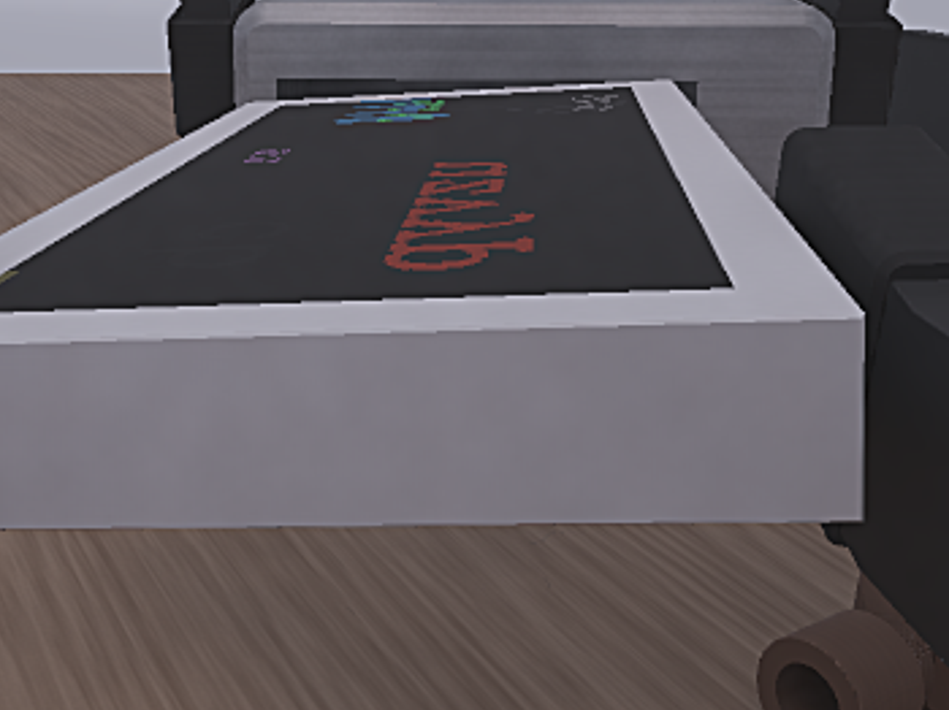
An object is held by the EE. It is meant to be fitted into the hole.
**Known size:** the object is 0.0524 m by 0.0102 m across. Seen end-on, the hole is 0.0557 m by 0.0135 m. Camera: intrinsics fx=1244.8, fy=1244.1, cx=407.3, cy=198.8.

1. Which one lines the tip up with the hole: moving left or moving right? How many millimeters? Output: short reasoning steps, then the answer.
Tip at [458, 131], hole at [484, 129]
Gap along the axis ≈ 11.1 mm
Pushed straight in, it lands at [458, 113]
Its miss has a component of 26.7 px left
Scale that way ≈ 7.5 px/mm
Offset = 26.7 / 7.5 = 3.6 mm
Answer: Right, 3.6 mm
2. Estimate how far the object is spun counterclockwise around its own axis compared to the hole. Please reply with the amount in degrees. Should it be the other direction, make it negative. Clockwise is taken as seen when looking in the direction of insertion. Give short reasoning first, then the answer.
Across its tip, its midline runs from [253, 142] to [671, 121]
Matched to the hole, that would run from [252, 127] to [671, 136]
So it's rolled about 4° counterclockwise
Answer: 4
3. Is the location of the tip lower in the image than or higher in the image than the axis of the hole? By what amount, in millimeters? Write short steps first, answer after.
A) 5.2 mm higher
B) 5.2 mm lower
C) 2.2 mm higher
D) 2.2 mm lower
Tip at [458, 131], hole at [484, 129]
Gap along the axis ≈ 11.1 mm
Pushed straight in, it lands at [458, 113]
Its miss has a component of 15.8 px up in the image
Scale that way ≈ 7.33 px/mm
Offset = 15.8 / 7.33 = 2.2 mm
Answer: C
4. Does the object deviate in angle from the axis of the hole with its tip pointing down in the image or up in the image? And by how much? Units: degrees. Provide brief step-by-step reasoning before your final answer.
Tip at [458, 131]
50 mm back along its center line: [414, 219]
If it were straight, that would be at [457, 260]
The difference has a component of 38.8 px up in the image
At about 11.09 px/mm, that's 38.8 / 11.09 = 3.5 mm
Its rear end leans asin(3.5 / 50) = 4° that way, so its tip points down in the image
Answer: Down, 4°
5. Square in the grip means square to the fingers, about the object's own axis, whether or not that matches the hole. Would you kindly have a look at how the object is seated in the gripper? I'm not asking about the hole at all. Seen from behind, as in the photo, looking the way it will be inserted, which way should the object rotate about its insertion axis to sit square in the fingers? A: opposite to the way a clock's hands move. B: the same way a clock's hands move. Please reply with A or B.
B
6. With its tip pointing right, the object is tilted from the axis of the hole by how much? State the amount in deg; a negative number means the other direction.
4
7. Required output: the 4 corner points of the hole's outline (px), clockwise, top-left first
[276, 78], [697, 81], [691, 180], [278, 176]
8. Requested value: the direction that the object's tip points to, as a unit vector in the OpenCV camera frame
[0.11, -0.20, 0.97]
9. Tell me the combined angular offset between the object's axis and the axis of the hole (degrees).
6°
